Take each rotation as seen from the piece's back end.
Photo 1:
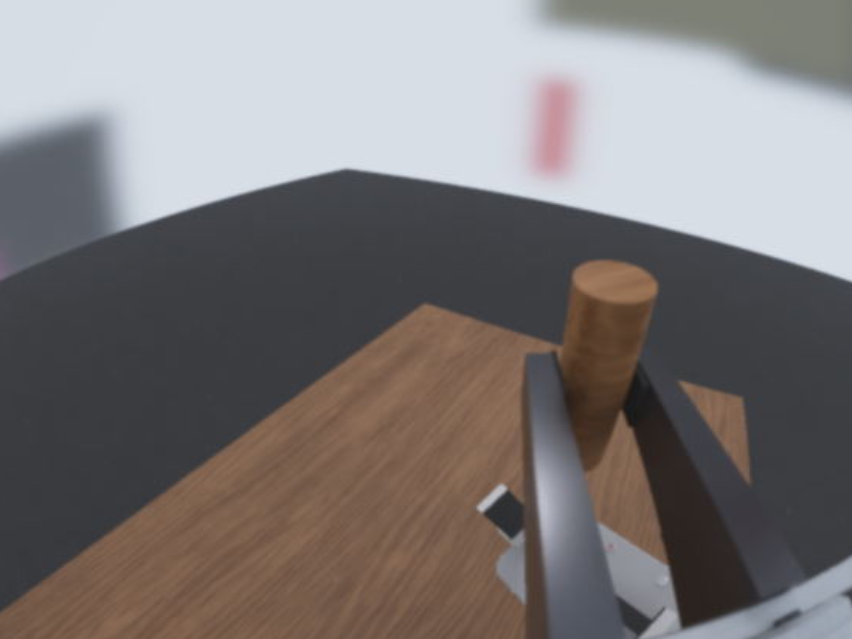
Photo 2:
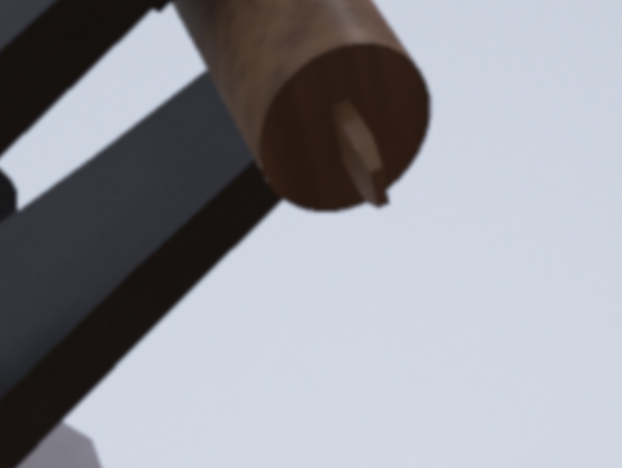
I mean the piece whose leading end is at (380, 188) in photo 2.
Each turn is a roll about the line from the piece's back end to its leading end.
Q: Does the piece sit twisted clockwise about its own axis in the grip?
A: No

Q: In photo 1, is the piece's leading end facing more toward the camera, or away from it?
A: Away

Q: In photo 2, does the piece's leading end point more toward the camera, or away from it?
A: Toward
